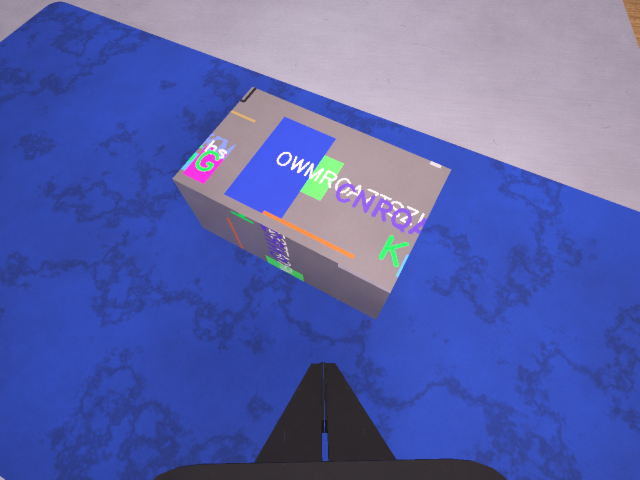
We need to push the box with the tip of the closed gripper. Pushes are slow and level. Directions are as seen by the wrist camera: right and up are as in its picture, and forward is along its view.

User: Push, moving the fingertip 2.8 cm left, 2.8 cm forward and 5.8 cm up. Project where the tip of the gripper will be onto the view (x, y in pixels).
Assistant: [263, 225]

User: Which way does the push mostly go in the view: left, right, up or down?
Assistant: up

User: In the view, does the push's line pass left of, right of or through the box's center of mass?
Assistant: Left of it

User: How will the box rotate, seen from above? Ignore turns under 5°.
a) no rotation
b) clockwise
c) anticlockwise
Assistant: b
